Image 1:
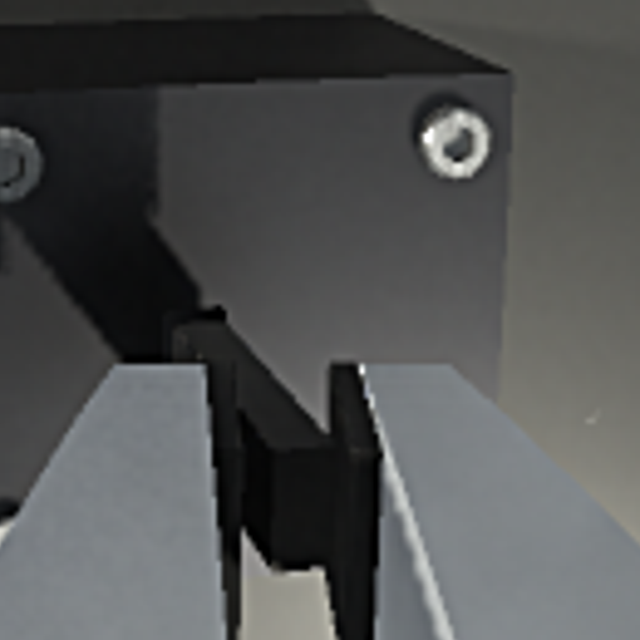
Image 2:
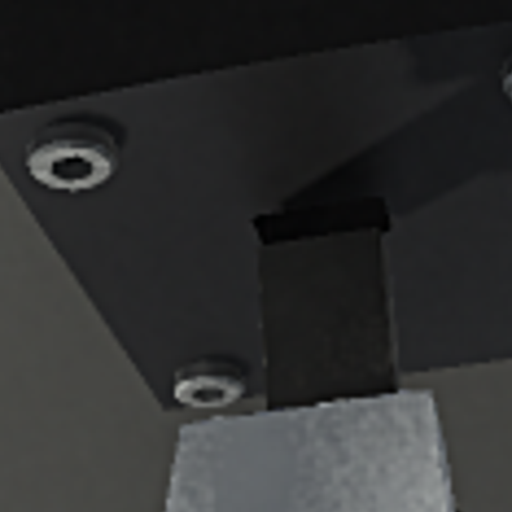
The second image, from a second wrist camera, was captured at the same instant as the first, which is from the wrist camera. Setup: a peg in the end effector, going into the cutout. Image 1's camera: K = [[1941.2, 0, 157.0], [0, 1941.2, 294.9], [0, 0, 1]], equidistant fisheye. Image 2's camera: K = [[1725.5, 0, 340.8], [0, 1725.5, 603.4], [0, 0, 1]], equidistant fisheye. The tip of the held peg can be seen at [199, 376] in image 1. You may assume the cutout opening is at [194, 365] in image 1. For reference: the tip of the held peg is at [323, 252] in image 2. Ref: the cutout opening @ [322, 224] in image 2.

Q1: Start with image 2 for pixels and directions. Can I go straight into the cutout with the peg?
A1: Yes. It's lined up and straight, so slide it straight in.
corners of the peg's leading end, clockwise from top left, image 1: [171, 325], [227, 320], [226, 426], [171, 431]
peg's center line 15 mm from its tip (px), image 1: [250, 441]
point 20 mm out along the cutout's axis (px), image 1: [261, 450]
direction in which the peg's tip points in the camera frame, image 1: [-0.24, -0.29, 0.93]
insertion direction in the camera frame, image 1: [-0.23, -0.28, 0.93]
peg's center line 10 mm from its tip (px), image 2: [332, 372]
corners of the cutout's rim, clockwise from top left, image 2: [249, 216], [382, 195], [393, 231], [265, 252]
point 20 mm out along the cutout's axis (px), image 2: [343, 468]
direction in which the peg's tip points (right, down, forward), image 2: [-0.07, -0.95, 0.31]
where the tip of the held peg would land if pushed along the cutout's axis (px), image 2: [320, 222]
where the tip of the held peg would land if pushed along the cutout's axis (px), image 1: [191, 366]
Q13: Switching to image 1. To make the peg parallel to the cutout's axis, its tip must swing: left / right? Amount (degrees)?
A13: 0 deg
